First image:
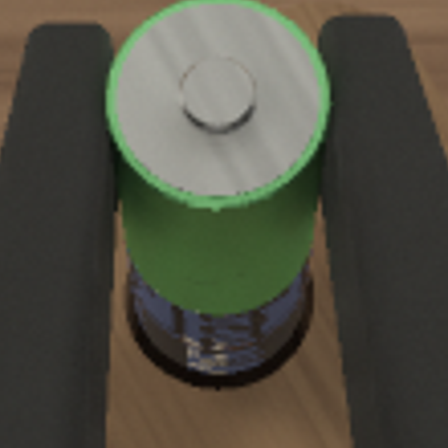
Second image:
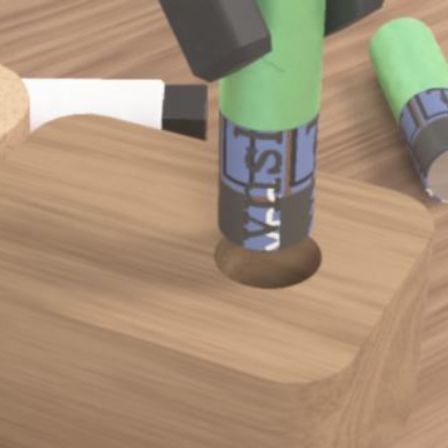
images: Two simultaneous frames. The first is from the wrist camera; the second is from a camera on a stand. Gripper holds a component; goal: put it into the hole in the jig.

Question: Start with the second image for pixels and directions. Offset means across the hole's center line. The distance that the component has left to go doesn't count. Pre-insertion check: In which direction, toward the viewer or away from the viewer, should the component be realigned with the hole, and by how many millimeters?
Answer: Toward the viewer, 0.7 mm
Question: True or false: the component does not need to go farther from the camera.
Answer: True
